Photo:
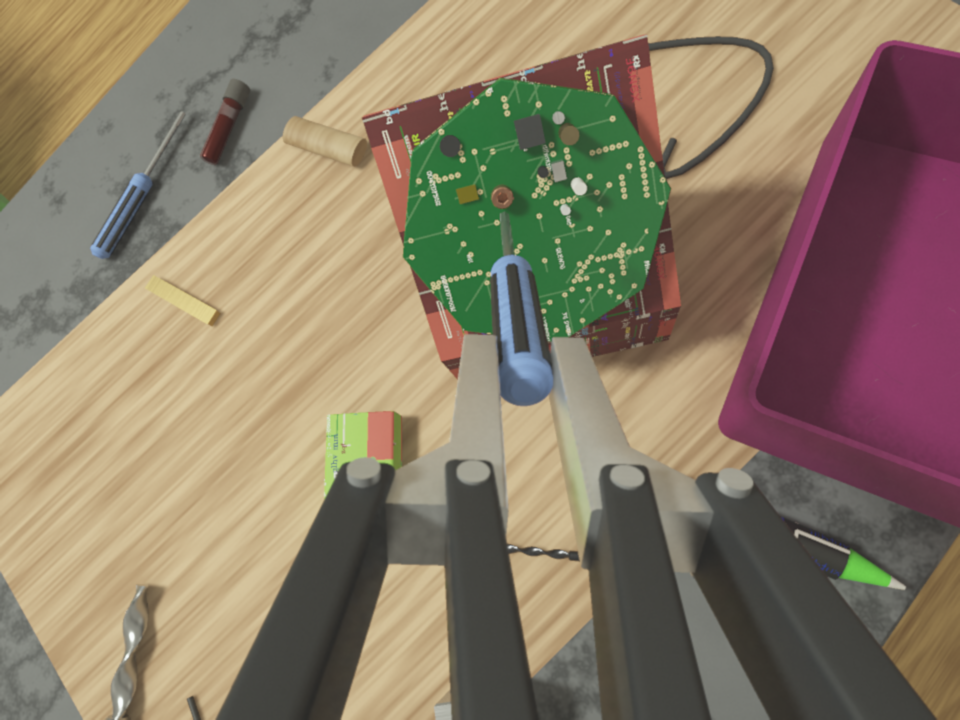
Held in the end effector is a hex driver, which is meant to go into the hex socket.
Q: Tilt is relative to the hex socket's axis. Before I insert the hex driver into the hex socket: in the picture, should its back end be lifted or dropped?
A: Lifted
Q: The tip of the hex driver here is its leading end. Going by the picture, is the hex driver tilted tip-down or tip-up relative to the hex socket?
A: tip-up
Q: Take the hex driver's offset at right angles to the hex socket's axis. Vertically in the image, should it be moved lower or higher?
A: Lower
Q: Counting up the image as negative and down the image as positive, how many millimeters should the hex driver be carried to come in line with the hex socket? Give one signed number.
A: +1 mm
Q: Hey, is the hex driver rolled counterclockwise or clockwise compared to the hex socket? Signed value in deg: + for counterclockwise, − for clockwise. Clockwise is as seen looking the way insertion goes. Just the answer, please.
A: -17
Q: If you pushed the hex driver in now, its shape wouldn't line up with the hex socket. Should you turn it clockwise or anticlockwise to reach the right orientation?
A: Turn it anticlockwise.
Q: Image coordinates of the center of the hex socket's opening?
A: (502, 198)
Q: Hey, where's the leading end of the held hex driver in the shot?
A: (504, 216)
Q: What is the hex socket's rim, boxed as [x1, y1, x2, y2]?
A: [497, 193, 507, 203]
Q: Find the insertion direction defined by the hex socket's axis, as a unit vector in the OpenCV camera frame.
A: [0.02, -0.47, 0.88]
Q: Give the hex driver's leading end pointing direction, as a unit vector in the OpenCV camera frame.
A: [0.01, -0.50, 0.86]
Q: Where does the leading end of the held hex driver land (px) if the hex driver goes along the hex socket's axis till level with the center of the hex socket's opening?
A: (501, 196)
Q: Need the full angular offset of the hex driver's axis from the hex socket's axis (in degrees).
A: 2
